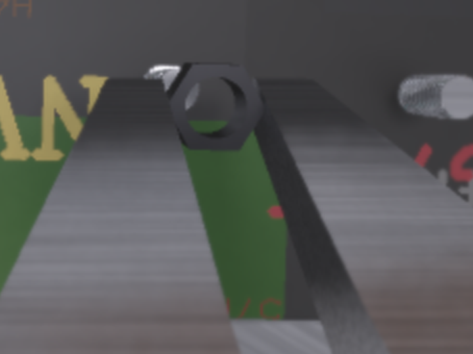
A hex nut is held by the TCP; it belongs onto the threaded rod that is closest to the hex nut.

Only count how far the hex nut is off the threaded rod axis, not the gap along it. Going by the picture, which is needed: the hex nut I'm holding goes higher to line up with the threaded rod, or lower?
higher

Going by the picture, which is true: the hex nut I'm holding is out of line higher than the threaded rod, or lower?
lower

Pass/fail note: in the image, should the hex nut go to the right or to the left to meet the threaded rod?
To the left
